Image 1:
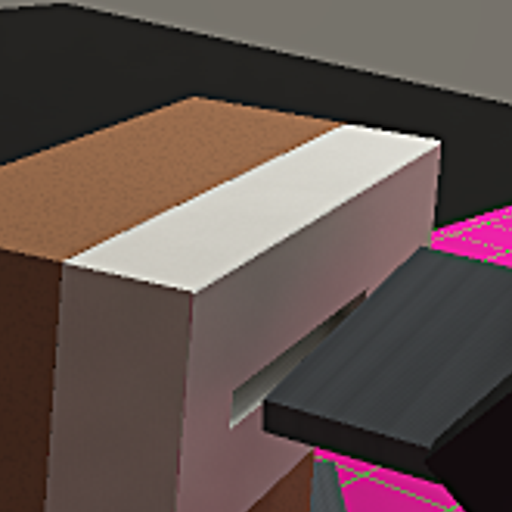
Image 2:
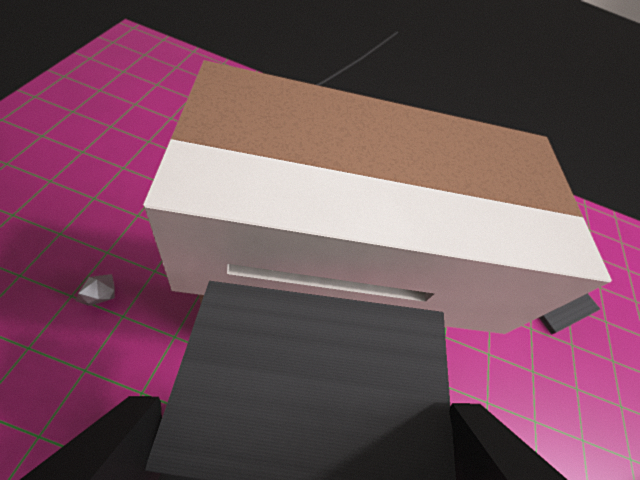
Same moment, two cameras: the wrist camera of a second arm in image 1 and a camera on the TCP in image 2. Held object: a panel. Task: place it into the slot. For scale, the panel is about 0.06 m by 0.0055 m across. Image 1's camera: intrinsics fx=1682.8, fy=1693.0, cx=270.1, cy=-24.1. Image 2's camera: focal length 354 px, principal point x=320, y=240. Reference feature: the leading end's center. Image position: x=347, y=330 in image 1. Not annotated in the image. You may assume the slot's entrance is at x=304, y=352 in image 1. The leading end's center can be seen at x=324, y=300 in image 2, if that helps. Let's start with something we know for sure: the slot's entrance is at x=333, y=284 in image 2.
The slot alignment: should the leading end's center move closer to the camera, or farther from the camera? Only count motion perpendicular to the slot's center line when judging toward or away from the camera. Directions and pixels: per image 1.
Farther
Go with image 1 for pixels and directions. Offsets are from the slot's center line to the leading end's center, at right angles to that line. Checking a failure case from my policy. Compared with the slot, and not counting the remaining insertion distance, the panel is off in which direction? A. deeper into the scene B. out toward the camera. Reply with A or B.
B
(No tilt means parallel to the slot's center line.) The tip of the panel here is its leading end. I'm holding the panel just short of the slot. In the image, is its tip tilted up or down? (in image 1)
Up
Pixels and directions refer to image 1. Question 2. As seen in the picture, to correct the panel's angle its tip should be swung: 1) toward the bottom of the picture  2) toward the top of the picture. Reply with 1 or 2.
1
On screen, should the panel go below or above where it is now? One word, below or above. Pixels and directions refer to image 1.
below
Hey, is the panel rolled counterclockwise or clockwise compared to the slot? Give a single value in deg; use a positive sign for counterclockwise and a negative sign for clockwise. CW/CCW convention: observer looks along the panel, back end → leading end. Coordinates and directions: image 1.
+10
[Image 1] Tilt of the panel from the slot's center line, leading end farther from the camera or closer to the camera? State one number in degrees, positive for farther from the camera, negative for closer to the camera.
+4
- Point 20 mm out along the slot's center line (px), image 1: x=416, y=378
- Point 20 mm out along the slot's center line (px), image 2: x=331, y=353
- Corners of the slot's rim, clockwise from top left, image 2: x=227, y=263, x=435, y=293, x=425, y=301, x=227, y=274
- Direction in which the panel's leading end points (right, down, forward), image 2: [0.13, -0.82, 0.56]
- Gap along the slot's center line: 0.009 m
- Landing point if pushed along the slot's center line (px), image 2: x=325, y=271
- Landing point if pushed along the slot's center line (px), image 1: x=299, y=319
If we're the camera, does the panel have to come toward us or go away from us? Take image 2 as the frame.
away from us
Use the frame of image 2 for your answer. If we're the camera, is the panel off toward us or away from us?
toward us
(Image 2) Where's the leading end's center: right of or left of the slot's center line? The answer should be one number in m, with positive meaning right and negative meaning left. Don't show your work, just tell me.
-0.002
